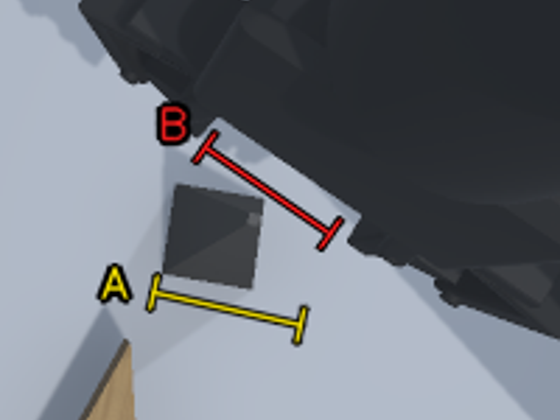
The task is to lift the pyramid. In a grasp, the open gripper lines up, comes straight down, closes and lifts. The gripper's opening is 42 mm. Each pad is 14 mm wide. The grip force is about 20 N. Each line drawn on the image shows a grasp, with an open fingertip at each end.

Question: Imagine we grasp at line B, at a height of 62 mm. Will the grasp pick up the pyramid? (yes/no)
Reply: no
